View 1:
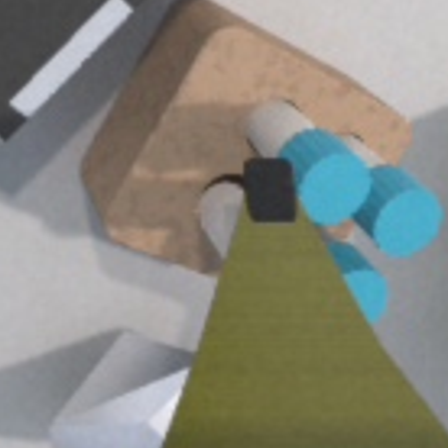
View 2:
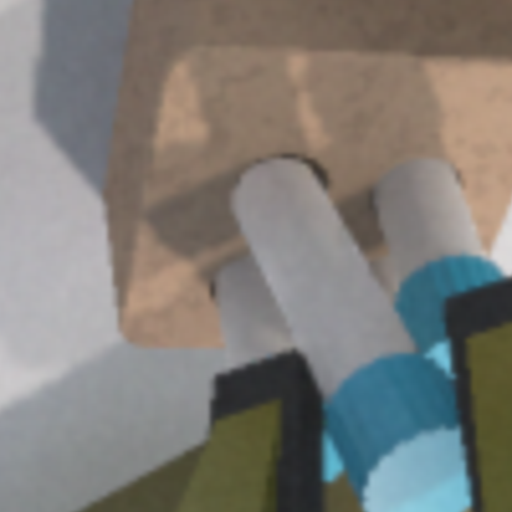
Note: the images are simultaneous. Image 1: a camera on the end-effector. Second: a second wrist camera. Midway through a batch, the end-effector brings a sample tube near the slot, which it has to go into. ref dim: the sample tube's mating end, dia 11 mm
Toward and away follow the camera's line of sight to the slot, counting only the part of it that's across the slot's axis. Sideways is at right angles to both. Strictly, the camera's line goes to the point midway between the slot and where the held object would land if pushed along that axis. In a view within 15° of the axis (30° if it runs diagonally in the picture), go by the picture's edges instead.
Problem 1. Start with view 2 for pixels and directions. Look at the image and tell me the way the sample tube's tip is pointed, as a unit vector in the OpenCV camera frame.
[-0.31, -0.56, 0.77]
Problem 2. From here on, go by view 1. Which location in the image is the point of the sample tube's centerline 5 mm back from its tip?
(228, 215)
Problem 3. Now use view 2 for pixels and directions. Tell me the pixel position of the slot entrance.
(281, 190)
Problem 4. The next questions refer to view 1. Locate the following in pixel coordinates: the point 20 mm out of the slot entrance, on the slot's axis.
(263, 248)
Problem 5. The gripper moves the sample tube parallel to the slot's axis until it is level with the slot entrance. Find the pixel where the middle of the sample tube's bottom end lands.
(221, 204)
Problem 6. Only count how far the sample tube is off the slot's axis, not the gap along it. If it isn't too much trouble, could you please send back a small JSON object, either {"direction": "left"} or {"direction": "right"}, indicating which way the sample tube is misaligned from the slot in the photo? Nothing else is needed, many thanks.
{"direction": "left"}
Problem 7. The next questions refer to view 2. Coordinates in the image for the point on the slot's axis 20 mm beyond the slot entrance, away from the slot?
(311, 311)
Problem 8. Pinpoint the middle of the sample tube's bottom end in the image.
(273, 192)
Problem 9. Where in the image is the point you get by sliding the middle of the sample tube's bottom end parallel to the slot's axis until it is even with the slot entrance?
(271, 185)
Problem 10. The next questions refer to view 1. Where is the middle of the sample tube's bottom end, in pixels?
(223, 207)
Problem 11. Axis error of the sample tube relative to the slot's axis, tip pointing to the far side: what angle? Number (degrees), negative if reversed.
12.4
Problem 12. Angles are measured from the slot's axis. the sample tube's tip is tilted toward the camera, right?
no
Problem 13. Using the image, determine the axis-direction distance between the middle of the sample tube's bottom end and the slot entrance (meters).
0.0012 m
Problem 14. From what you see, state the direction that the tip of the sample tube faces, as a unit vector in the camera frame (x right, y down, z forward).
[-0.21, -0.25, 0.94]
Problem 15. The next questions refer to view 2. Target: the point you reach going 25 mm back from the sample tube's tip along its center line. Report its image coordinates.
(340, 317)
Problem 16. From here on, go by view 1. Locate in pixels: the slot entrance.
(227, 200)
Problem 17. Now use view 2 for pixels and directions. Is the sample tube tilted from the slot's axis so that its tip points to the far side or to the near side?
far side
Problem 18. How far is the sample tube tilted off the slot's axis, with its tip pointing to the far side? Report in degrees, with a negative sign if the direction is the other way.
8.2
